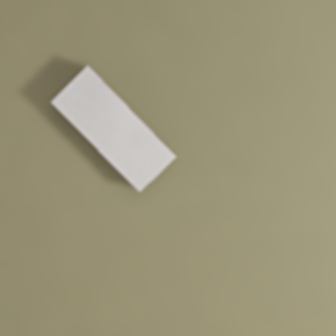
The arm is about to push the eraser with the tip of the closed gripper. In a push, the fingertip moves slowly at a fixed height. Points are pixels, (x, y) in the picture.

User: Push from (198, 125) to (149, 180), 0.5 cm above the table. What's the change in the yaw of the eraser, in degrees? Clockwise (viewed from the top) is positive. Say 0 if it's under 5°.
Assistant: 38
